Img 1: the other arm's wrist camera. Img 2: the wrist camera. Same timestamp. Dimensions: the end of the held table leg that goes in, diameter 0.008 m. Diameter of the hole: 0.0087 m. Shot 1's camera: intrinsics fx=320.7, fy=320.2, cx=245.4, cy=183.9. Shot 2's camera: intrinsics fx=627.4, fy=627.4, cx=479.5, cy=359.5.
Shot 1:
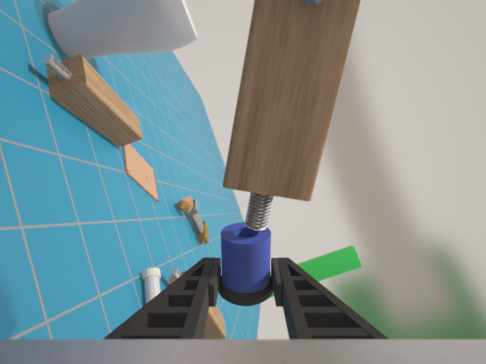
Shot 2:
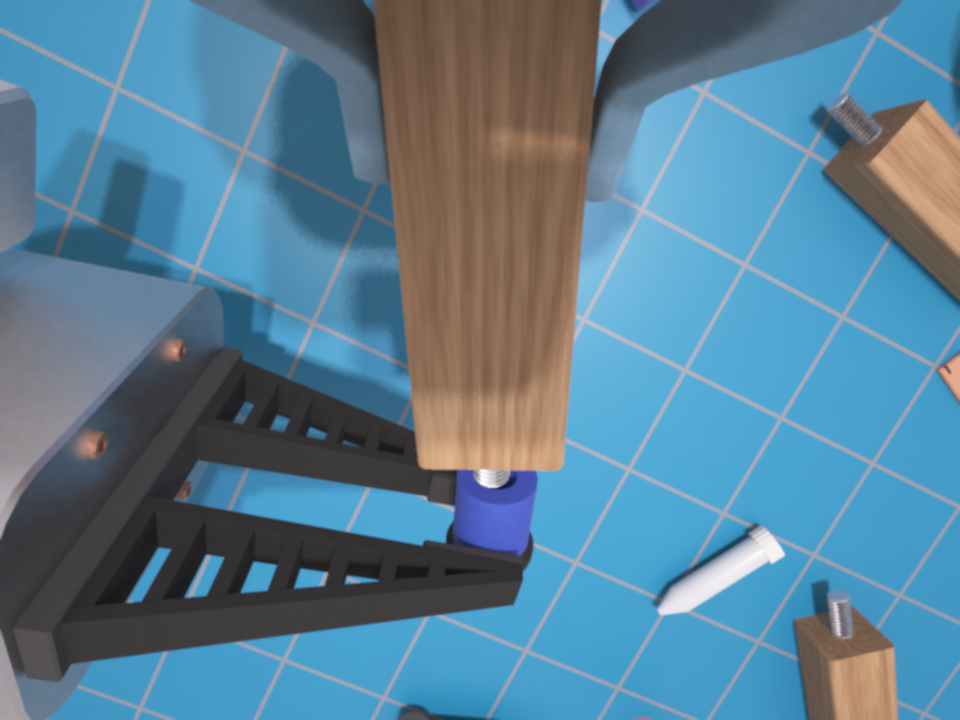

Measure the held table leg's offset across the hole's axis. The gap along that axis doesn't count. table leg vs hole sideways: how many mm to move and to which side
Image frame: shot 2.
1.3 mm, right
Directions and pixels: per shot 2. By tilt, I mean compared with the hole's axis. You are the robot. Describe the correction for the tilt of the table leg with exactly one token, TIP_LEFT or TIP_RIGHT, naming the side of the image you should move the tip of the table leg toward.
TIP_LEFT
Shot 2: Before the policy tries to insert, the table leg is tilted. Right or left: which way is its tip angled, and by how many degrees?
Right, 4 degrees
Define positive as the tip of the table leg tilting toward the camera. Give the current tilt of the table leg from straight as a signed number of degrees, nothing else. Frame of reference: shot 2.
-10
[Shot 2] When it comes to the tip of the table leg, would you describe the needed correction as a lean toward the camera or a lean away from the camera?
Toward
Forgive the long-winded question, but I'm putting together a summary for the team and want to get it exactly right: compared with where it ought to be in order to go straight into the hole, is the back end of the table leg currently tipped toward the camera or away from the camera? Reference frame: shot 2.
Toward
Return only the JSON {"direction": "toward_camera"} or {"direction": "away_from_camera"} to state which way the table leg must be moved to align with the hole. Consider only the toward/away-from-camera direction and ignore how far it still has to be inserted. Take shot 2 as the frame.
{"direction": "away_from_camera"}
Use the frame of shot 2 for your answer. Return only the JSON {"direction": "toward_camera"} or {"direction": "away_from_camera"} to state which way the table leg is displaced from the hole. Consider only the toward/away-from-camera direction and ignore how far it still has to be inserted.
{"direction": "toward_camera"}
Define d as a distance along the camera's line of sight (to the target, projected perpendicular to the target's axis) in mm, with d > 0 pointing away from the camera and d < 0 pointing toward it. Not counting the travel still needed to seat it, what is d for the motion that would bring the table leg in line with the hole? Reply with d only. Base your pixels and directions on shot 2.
3.4
